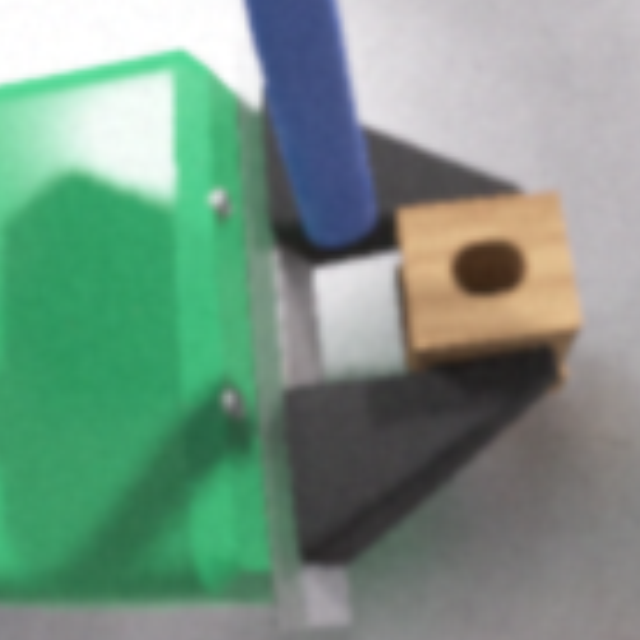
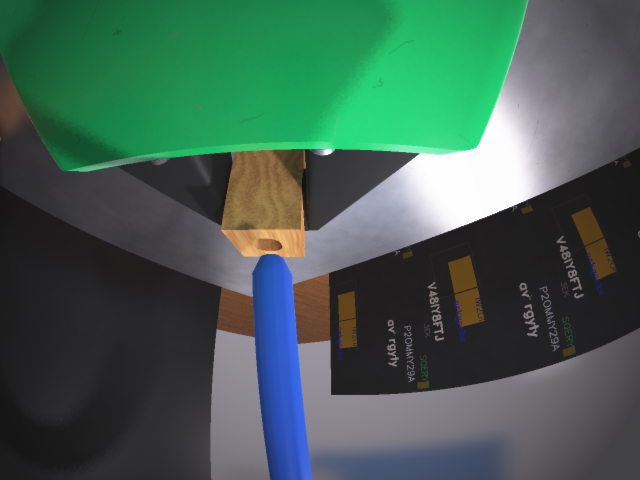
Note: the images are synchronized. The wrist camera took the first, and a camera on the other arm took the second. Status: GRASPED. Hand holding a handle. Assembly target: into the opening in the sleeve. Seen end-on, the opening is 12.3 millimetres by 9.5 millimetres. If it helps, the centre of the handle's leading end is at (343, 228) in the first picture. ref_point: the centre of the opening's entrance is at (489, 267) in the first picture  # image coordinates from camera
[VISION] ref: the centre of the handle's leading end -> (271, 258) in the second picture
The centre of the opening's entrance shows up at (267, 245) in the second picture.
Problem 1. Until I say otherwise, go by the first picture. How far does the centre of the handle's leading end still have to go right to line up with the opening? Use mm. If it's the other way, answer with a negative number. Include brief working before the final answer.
Leading end at (343, 228), opening at (489, 267)
Gap along the axis ≈ 10.9 mm
Pushed straight in, it lands at (347, 249)
Its miss has a component of 141.8 px left
Scale that way ≈ 6.38 px/mm
Offset = 141.8 / 6.38 = 22.2 mm
Final answer: +22.2
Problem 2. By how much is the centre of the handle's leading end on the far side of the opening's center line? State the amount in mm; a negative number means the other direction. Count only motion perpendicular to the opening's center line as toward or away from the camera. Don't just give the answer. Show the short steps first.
The first picture: leading end at (343, 228), opening at (489, 267)
The second picture: leading end at (271, 258), opening at (267, 245)
Let g be the gap along the axis, d the offset away from the first picture's camera, and s the offset to the right in the first picture
s ≈ -22.2 mm
In the first picture it looks 2.0 mm out along the axis: 0.28 g + 0.94 d + 0.19 s = 2.0
In the second picture it looks 3.0 mm out along the axis: 0.95 g - 0.03 d + 0.33 s = 3.0
Solving: g = 11.0 mm, d = 3.3 mm
Final answer: +3.3
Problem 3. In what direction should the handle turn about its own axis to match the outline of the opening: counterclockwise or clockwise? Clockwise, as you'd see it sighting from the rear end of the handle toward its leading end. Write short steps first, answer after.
Across its leading end, its midline runs from (323, 236) to (362, 221)
Matched to the opening, that would run from (322, 231) to (364, 226)
So it's rolled about 18° counterclockwise
Final answer: Clockwise
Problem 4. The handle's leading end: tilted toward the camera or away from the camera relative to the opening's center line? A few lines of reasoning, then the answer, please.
If it were straight, the handle would be seen about 18° from end-on
It's seen about 24° from end-on
Its rear end leans 24 - 18 = 6° away from the camera, so its leading end points toward the camera
Final answer: Toward
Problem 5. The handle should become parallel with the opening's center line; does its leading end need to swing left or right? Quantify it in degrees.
2° left
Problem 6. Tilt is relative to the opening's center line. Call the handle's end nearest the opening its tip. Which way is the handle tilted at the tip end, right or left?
Right
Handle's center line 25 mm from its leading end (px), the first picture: (325, 154)
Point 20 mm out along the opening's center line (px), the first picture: (495, 229)
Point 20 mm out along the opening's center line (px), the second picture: (264, 306)
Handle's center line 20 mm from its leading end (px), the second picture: (276, 345)
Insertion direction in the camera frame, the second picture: [0.00, -0.93, 0.37]
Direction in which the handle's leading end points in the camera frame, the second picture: [-0.09, -0.92, 0.39]
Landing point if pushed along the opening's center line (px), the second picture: (274, 215)
